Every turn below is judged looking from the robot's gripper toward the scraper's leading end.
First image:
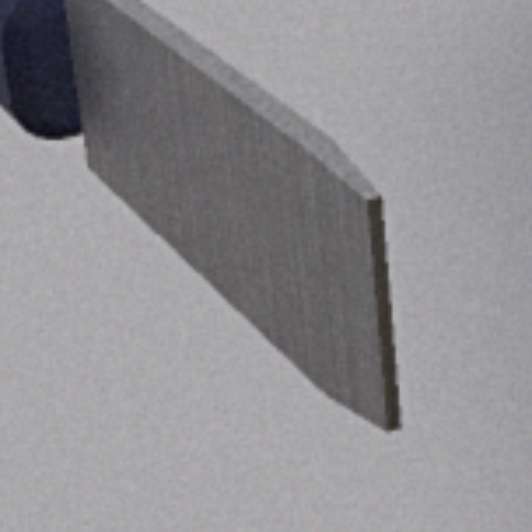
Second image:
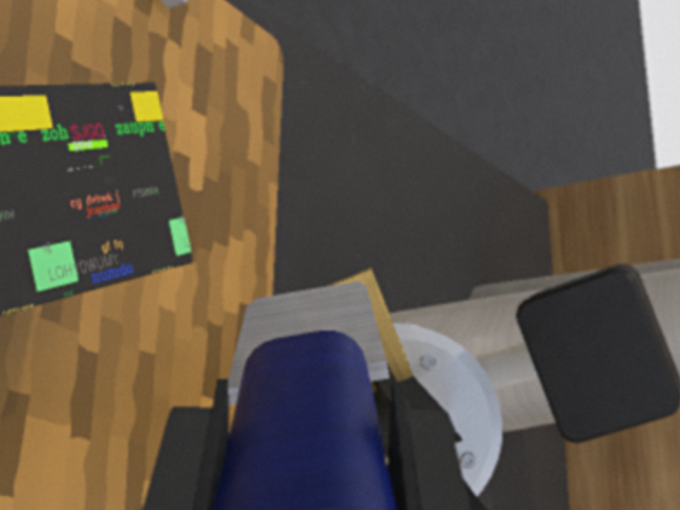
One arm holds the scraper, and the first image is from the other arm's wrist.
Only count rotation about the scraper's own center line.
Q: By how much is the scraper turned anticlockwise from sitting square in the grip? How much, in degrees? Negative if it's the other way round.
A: 10.9
